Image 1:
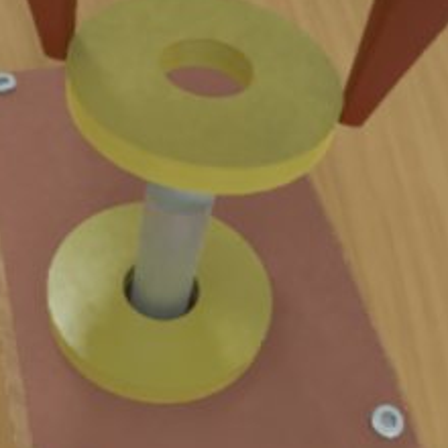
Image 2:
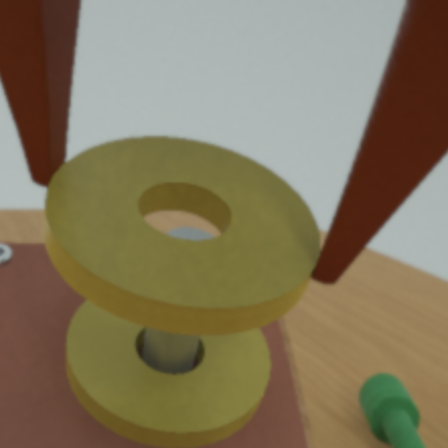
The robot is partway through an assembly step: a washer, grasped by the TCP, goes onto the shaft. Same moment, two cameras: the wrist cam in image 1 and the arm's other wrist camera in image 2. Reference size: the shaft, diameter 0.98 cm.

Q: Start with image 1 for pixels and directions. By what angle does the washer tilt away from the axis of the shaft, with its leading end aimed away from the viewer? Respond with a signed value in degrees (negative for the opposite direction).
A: 0.8

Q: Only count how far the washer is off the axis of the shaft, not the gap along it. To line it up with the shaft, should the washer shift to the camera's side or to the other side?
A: the camera's side

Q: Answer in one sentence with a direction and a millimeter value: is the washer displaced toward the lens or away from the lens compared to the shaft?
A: It is displaced 10.2 mm away from the lens.

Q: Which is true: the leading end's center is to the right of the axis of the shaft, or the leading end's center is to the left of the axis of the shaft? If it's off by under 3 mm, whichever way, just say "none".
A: none

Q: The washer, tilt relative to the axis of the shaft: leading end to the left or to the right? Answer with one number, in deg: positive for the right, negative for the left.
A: 0.3
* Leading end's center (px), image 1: [202, 94]
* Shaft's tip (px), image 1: [181, 188]
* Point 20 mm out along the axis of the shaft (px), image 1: [201, 80]
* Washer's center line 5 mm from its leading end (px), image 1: [206, 68]
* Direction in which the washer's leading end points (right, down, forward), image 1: [-0.02, 0.49, 0.87]
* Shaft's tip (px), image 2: [191, 246]
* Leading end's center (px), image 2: [179, 238]
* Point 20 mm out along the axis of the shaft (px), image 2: [213, 143]
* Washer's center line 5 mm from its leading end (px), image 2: [185, 211]
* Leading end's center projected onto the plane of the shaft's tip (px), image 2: [170, 284]
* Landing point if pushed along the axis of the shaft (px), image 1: [193, 141]

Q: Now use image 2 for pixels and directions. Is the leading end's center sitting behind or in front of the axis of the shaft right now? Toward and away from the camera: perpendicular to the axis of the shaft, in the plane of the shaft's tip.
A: In front

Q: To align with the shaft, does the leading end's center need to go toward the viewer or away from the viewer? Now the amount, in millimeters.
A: 10.0 mm away
